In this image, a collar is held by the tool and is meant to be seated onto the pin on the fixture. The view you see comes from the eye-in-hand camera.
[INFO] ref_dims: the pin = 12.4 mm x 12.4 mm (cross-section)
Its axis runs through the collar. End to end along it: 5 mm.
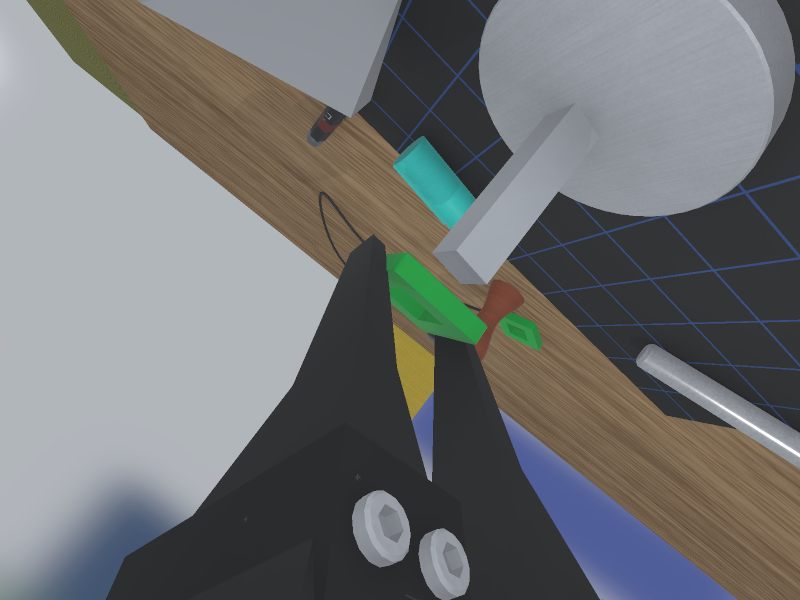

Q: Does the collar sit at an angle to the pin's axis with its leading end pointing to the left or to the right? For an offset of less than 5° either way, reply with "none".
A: none
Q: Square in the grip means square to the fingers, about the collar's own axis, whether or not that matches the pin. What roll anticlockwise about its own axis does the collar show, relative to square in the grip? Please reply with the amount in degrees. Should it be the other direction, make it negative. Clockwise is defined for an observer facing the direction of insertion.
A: 6
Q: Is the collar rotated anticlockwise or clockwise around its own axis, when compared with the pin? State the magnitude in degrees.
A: 0°
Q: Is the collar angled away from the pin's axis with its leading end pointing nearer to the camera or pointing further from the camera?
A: Nearer
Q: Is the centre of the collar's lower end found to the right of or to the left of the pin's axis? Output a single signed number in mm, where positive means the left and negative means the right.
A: 3.8
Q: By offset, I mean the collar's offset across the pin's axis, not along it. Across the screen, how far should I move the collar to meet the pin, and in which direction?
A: 3.8 mm to the right
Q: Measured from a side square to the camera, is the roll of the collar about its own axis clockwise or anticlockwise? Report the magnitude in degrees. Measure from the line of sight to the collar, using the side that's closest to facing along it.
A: Clockwise, 23°
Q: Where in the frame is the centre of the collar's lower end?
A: (422, 289)
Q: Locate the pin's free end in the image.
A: (458, 268)
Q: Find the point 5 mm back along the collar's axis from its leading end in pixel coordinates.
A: (411, 304)
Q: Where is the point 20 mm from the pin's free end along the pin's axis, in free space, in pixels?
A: (412, 326)
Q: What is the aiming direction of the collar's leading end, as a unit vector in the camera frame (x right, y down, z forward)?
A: [0.58, -0.79, 0.21]
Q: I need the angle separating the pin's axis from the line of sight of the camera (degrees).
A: 68°
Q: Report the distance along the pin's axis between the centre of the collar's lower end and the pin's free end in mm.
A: 11.0 mm
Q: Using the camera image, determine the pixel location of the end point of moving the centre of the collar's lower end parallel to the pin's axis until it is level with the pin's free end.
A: (448, 257)
